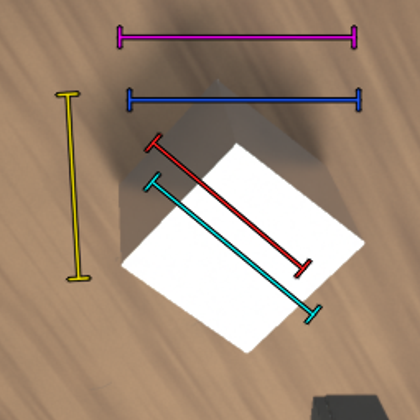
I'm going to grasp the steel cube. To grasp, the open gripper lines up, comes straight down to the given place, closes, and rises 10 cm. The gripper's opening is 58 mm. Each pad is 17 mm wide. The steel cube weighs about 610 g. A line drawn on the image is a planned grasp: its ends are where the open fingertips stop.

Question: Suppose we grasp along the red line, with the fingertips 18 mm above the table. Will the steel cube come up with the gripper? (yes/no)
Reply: yes
